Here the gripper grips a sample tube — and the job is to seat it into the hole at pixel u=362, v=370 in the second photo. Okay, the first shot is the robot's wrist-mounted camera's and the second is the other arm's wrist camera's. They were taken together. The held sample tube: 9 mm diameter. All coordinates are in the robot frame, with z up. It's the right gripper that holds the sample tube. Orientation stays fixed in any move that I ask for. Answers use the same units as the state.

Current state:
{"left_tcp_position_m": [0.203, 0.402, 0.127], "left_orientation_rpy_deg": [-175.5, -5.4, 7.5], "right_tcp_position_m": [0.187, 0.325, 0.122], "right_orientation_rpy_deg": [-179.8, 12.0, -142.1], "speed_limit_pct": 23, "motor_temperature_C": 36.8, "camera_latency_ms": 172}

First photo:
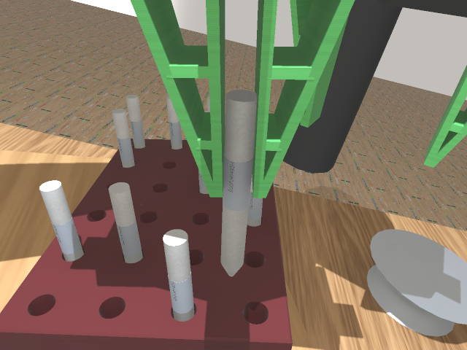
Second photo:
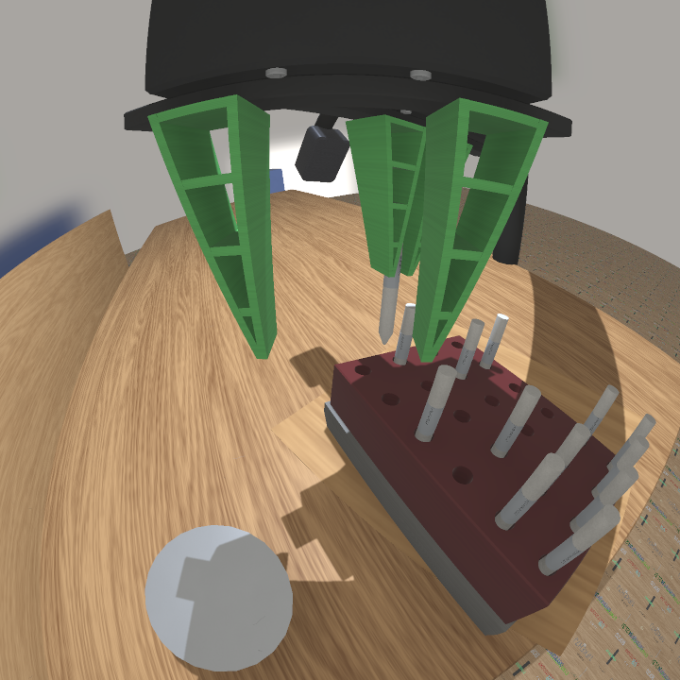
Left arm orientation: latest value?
[-175.5, -5.4, 7.5]

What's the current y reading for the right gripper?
0.325
